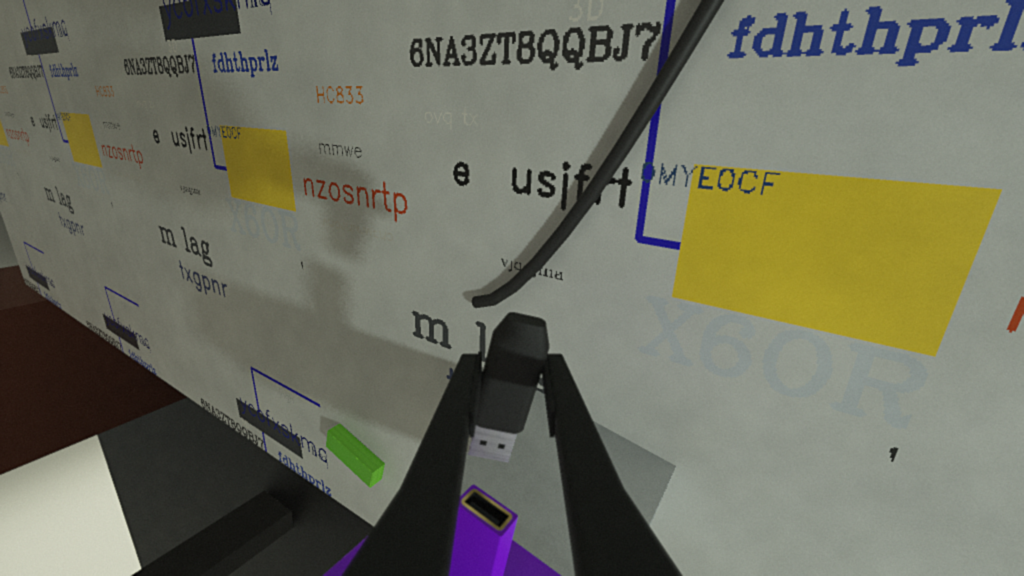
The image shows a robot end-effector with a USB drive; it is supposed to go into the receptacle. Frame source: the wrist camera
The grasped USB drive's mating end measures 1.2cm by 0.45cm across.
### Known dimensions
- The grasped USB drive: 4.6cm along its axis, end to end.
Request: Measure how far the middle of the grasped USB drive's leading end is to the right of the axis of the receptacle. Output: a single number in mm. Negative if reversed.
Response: -2.6
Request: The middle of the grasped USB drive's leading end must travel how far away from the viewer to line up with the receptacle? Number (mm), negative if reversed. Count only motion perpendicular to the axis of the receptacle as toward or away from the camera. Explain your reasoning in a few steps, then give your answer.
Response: Tip at x=488, y=453, receptacle at x=486, y=509
Gap along the axis ≈ 8.0 mm
Pushed straight in, it lands at x=484, y=473
Its miss has a component of 34.3 px away from the viewer
Scale that way ≈ 2.84 px/mm
Offset = 34.3 / 2.84 = 12.1 mm
Final answer: -12.1
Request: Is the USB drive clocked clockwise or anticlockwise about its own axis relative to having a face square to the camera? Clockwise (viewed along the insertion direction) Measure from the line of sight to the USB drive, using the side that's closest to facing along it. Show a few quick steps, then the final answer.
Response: Across its tip, its midline runs from x=468, y=449 to x=508, y=457
Square to the camera, that would run from x=469, y=447 to x=508, y=459
So it's rolled about 8° anticlockwise
Final answer: anticlockwise
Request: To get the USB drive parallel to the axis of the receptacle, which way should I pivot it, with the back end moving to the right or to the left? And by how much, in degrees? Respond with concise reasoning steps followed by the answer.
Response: Tip at x=488, y=453
30 mm back along its center line: x=512, y=370
If it were straight, that would be at x=505, y=369
The difference has a component of 7.1 px to the right
At about 3.76 px/mm, that's 7.1 / 3.76 = 1.9 mm
Its back end leans asin(1.9 / 30) = 4° that way, so its tip points to the left
Final answer: 4° left
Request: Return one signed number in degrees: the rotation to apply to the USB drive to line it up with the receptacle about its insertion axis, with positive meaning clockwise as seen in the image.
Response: 33
